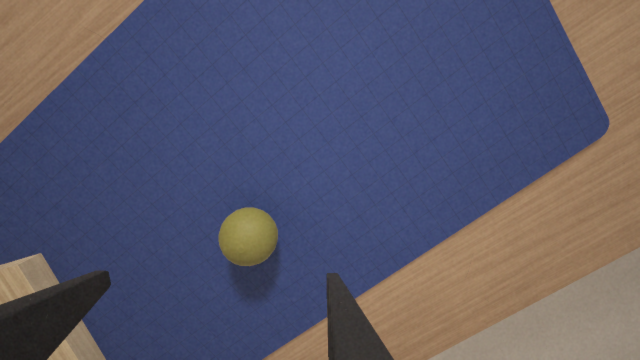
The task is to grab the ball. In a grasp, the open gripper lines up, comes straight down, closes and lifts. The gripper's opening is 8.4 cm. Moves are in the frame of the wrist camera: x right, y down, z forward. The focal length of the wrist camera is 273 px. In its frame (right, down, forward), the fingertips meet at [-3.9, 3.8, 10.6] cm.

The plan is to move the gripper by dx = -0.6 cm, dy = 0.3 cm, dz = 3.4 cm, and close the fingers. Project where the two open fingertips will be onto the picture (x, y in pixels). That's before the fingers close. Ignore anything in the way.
[150, 258] and [313, 260]

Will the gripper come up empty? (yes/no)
yes

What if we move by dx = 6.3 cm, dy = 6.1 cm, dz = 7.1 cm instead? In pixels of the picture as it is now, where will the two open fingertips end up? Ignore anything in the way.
[291, 333] and [420, 334]

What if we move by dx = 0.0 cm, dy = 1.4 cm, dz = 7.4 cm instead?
[196, 258] and [323, 260]
